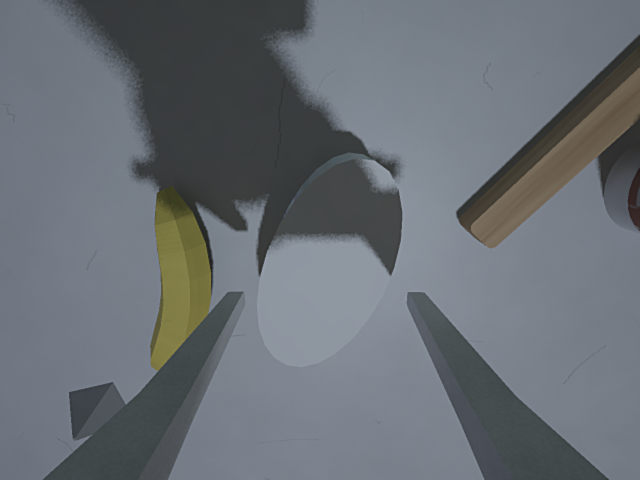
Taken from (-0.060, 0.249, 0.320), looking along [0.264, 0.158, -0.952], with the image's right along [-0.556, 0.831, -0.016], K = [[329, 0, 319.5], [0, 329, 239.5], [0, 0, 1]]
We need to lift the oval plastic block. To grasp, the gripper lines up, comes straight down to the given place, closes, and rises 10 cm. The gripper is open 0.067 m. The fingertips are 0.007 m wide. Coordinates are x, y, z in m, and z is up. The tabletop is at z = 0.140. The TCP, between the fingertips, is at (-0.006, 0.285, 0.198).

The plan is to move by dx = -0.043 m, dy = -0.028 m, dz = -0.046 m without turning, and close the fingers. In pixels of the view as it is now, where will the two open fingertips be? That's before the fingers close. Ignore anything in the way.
(260, 161) and (394, 160)

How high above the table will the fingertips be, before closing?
0.012 m

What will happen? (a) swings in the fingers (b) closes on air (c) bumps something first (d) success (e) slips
e

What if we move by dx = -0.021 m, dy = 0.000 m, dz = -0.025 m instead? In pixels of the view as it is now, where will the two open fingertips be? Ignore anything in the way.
(280, 238) and (422, 238)

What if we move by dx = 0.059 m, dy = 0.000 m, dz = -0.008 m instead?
(188, 379) and (326, 380)

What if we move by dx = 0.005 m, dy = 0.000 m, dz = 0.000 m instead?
(239, 305) and (399, 306)

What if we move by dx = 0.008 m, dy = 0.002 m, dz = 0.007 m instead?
(236, 321) and (403, 322)
